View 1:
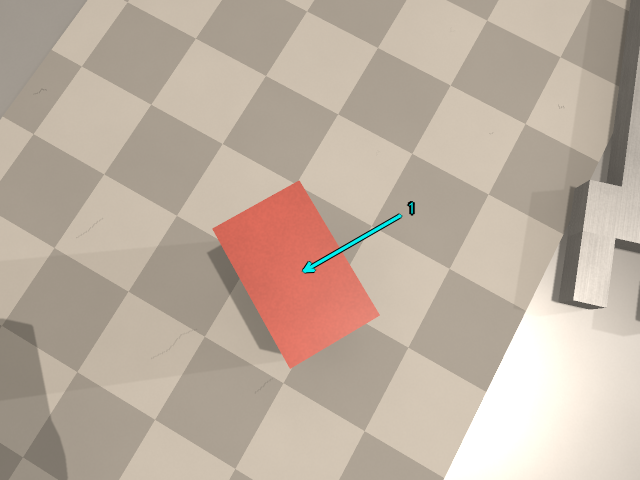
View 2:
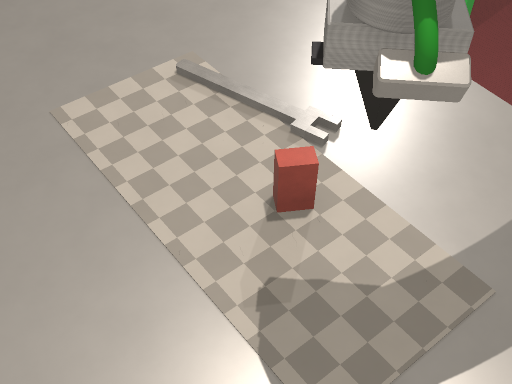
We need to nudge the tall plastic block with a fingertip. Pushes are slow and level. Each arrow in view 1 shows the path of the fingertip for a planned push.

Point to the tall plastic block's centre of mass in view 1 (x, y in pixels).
[299, 285]

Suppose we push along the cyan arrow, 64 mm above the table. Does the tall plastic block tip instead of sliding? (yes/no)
yes
